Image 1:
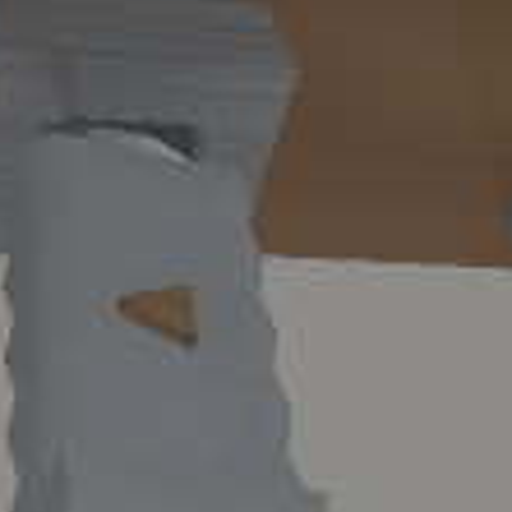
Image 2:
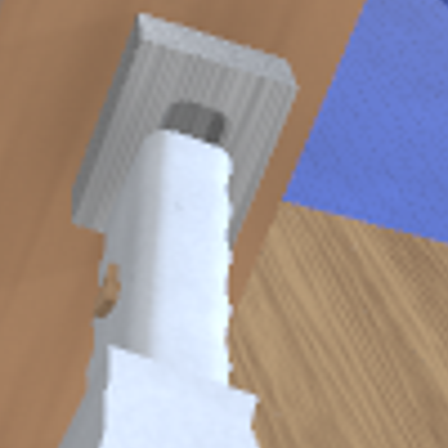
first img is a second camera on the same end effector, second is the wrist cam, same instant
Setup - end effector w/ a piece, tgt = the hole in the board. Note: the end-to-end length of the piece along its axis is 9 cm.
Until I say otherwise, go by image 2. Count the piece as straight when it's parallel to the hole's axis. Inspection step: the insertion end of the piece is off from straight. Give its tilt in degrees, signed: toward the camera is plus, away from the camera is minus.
10°
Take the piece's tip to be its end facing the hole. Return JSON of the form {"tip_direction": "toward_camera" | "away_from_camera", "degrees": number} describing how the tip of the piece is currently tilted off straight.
{"tip_direction": "toward_camera", "degrees": 10}
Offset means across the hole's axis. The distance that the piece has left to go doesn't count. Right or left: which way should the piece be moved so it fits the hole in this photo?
right
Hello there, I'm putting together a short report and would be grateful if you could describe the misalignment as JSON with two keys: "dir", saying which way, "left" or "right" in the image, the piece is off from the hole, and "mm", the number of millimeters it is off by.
{"dir": "left", "mm": 1.4}
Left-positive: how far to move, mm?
-1.4 mm
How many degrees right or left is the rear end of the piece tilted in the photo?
8° left.
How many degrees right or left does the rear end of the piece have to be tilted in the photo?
8° right.
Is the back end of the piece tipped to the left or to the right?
left
